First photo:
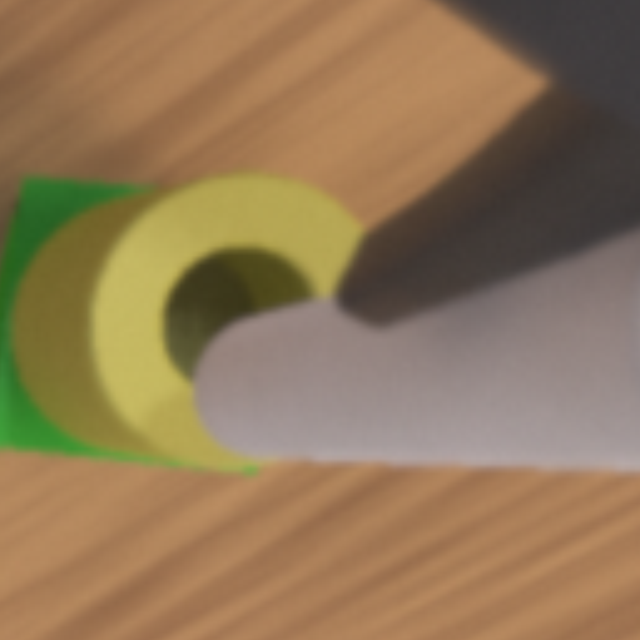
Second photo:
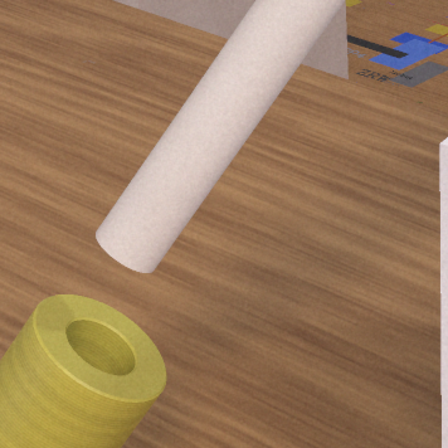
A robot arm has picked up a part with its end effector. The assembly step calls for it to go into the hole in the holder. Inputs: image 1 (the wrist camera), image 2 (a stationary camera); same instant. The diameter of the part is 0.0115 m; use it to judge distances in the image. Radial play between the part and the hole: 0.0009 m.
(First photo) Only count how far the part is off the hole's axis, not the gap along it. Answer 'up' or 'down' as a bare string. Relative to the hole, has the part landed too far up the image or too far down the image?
down
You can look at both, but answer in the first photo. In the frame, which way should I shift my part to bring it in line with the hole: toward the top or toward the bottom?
top
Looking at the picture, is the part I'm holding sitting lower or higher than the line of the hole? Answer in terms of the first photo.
lower
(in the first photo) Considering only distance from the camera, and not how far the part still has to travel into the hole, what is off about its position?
It is too close to the camera
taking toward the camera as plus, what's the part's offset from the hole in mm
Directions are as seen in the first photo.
+2.6 mm
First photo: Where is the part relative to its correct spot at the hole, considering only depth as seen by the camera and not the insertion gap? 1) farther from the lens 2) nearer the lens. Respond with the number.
2
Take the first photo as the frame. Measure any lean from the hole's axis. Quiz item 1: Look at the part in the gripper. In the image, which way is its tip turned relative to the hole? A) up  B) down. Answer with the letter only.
B
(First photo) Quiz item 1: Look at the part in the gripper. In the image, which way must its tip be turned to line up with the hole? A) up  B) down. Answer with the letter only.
A
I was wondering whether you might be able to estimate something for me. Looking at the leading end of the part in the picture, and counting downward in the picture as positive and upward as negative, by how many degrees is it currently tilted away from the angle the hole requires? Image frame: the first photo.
+2°
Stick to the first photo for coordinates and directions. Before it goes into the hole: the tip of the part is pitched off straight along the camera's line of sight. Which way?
Away from the lens
